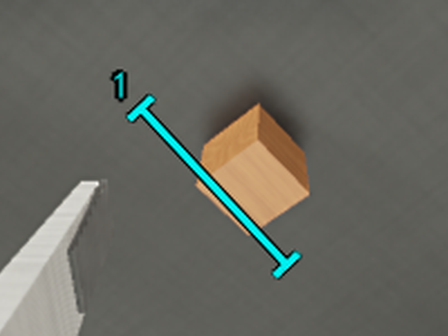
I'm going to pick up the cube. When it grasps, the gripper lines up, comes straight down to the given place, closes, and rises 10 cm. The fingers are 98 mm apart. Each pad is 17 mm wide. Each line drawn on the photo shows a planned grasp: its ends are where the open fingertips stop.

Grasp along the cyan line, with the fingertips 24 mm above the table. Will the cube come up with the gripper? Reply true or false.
true
